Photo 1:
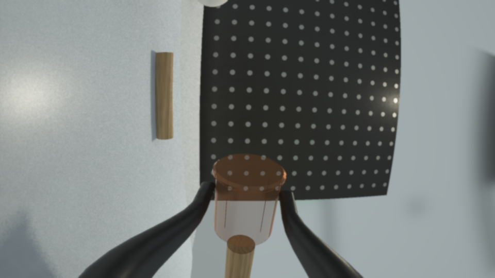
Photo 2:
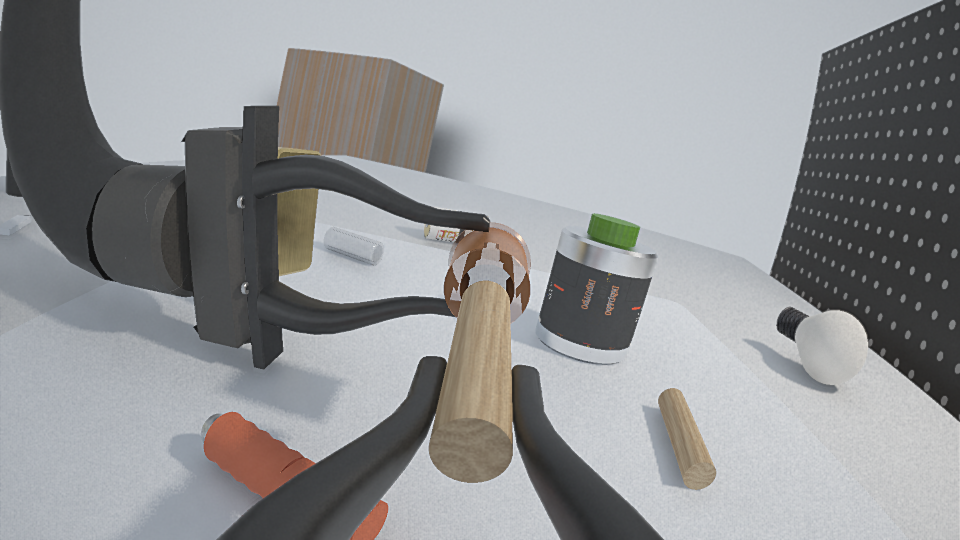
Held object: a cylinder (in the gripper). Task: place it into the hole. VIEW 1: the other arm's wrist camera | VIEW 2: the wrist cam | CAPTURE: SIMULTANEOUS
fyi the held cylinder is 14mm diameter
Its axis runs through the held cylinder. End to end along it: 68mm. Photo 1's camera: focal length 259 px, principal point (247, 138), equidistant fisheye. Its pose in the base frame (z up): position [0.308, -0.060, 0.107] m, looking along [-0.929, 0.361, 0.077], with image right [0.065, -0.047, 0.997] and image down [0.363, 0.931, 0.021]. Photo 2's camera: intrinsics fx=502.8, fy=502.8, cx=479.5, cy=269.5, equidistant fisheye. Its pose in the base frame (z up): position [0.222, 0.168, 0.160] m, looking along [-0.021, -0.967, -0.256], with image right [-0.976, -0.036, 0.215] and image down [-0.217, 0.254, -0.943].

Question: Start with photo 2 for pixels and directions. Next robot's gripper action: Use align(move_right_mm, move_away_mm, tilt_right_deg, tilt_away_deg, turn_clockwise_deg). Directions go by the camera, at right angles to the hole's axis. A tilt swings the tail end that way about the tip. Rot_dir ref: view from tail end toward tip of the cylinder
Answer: align(0.0, 0.2, 0, 0, 0)
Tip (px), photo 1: (241, 244)
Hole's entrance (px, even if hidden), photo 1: (242, 227)
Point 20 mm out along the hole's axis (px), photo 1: (239, 255)
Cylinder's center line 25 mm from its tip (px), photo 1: (237, 275)
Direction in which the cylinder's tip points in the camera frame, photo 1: [0.10, -0.93, -0.36]
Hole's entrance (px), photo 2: (486, 290)
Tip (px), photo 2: (485, 303)
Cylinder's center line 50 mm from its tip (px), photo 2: (476, 395)
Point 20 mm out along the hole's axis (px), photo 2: (484, 315)
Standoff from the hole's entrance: 1.13 cm
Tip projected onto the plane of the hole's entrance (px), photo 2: (487, 290)
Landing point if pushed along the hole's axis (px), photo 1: (243, 227)
